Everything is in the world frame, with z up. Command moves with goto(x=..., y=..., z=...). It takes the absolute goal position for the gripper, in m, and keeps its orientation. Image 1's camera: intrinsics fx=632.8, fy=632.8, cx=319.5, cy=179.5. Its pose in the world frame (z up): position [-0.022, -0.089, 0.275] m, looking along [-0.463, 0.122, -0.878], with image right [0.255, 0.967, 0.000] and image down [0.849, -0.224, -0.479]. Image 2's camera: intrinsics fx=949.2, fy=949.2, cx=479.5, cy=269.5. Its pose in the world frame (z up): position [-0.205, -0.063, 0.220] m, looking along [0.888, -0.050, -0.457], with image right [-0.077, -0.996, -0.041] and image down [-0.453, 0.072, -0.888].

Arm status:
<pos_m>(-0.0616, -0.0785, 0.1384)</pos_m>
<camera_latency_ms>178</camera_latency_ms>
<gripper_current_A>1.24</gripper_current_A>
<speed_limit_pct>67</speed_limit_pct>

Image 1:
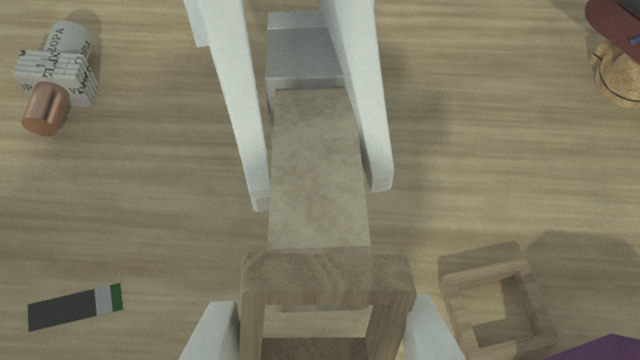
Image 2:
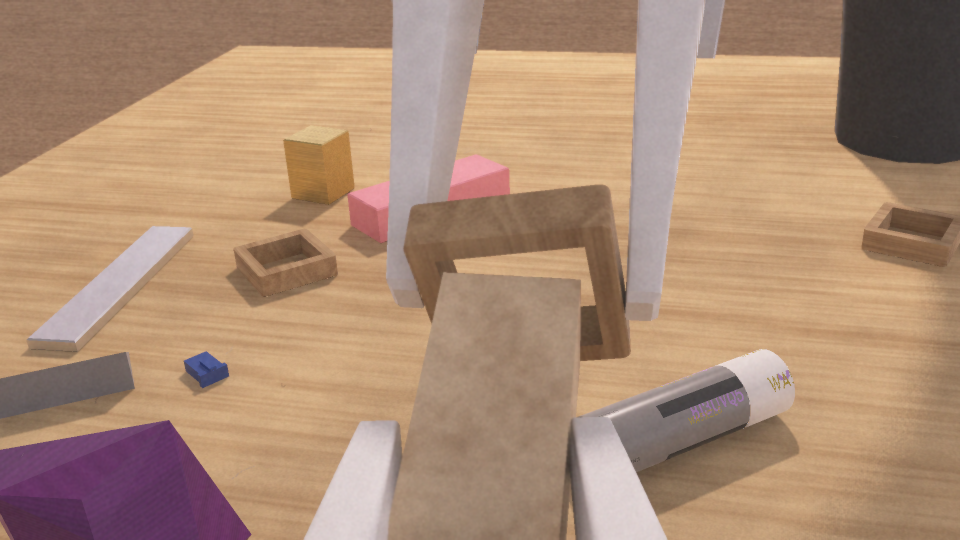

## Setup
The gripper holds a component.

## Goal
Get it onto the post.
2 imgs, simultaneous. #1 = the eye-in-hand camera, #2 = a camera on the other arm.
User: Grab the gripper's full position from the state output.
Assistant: (-0.0616, -0.0785, 0.1384)
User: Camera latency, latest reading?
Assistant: 178 ms
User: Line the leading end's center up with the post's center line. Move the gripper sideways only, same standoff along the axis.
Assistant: goto(x=-0.0620, y=-0.0777, z=0.1401)
